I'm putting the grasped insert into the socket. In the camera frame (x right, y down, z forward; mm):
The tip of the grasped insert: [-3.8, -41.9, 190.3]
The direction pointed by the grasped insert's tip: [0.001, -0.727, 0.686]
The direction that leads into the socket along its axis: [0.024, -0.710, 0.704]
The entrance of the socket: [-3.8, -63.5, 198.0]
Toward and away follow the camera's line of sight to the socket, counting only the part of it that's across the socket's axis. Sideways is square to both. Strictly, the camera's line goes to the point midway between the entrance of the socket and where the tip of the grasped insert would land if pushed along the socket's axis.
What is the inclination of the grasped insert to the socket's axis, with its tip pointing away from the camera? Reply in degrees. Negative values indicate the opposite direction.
-1
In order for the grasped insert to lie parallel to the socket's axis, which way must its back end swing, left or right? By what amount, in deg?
Left, 1°
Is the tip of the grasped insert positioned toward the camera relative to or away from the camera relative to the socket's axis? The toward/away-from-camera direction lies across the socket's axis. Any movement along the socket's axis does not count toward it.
Away
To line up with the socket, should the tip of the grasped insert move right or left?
Left
